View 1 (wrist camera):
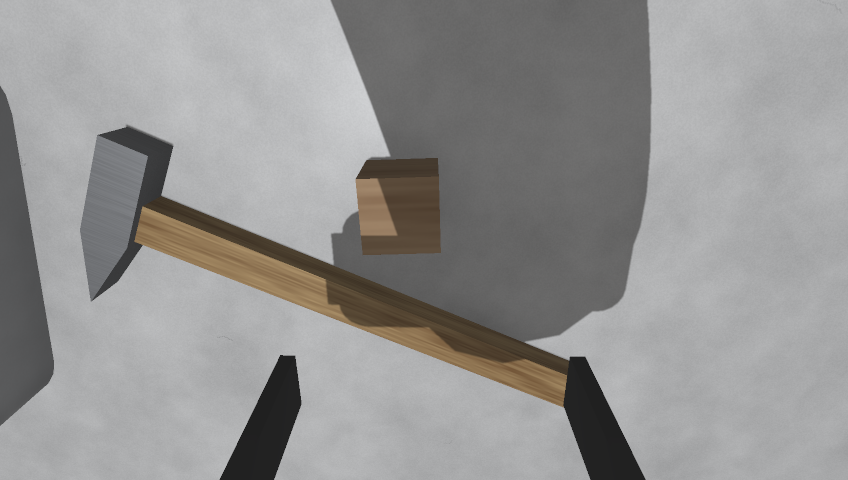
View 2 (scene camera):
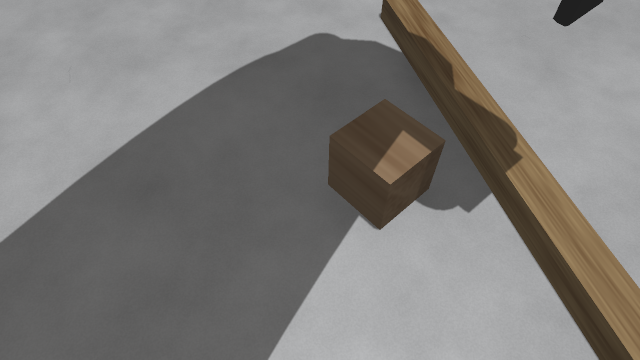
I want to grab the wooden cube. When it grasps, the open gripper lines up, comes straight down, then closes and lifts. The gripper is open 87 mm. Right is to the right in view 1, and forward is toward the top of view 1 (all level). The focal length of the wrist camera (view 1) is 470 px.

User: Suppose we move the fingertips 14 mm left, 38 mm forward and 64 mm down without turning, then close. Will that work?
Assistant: Yes.

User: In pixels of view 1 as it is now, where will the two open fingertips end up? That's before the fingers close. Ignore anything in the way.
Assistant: (297, 205) and (503, 205)

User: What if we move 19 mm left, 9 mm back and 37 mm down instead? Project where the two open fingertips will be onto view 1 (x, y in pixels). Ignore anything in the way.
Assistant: (279, 336) and (491, 337)

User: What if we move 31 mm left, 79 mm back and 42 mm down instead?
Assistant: (274, 454) and (456, 455)

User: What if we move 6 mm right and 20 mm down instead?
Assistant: (329, 342) and (567, 343)

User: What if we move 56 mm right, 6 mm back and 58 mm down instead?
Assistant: (460, 303) and (656, 304)
